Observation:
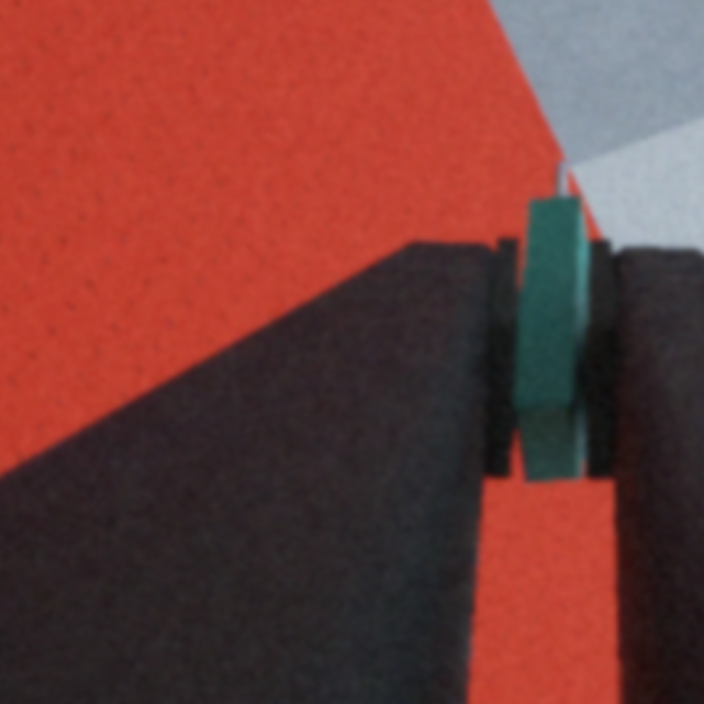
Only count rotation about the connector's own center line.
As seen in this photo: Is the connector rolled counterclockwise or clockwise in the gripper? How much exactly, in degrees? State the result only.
Counterclockwise, 8 degrees
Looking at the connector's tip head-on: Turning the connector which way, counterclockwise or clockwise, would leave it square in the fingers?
Counterclockwise
